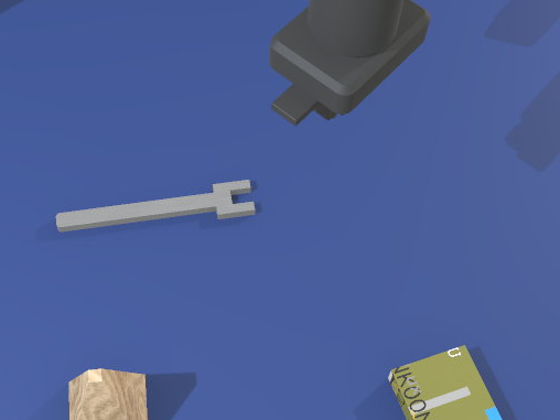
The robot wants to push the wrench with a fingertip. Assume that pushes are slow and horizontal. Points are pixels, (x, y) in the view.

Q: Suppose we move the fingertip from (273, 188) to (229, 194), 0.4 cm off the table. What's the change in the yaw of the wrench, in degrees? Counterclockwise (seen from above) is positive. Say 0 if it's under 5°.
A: 0
